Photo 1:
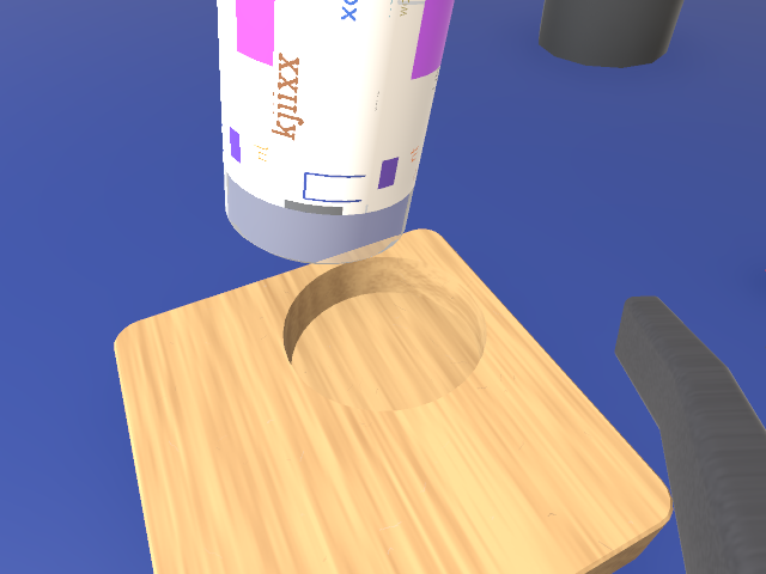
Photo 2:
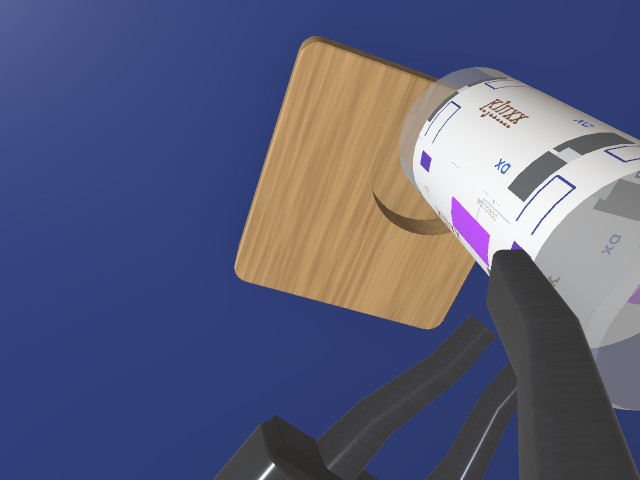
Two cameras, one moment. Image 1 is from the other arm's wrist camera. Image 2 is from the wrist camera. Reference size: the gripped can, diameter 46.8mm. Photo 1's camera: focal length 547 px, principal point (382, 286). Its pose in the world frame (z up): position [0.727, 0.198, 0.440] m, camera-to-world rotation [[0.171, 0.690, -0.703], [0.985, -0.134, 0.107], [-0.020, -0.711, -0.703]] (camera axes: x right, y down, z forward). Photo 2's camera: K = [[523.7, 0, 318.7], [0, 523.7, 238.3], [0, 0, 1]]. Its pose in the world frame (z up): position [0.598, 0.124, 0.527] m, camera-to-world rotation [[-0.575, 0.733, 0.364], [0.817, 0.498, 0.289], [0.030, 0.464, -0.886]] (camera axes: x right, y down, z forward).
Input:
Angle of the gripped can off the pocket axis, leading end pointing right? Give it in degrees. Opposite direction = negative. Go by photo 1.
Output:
-10
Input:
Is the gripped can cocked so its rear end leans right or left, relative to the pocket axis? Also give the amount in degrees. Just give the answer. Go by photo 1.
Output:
Right, 10°
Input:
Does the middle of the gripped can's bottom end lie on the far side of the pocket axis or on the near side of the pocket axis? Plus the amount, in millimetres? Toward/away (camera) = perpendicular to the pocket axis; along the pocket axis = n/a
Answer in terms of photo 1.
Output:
Far side, 18.3 mm
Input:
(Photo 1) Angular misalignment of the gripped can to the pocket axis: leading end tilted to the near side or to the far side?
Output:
Near side
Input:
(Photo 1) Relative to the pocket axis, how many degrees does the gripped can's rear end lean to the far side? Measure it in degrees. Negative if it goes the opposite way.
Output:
4
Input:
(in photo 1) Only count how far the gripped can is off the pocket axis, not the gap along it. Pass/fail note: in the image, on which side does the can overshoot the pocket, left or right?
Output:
Left
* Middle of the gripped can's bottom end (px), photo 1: (317, 214)
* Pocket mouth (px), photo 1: (384, 323)
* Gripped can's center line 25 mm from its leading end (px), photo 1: (325, 124)
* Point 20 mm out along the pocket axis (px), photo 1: (383, 270)
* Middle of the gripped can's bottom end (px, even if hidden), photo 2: (462, 135)
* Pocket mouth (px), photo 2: (438, 175)
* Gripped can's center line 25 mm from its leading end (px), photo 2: (497, 163)
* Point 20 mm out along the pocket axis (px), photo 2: (450, 194)
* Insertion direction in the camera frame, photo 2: [-0.03, -0.46, 0.89]
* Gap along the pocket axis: 25.1 mm
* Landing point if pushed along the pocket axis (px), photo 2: (444, 116)
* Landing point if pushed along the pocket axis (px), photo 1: (326, 282)
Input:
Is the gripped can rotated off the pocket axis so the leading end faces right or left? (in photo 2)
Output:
Left
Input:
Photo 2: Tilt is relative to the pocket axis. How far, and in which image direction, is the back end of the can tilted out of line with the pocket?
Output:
10° to the right
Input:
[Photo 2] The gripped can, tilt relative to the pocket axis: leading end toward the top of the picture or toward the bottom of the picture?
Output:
Up
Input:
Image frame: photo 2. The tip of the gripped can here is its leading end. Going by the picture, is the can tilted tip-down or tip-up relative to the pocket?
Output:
tip-up
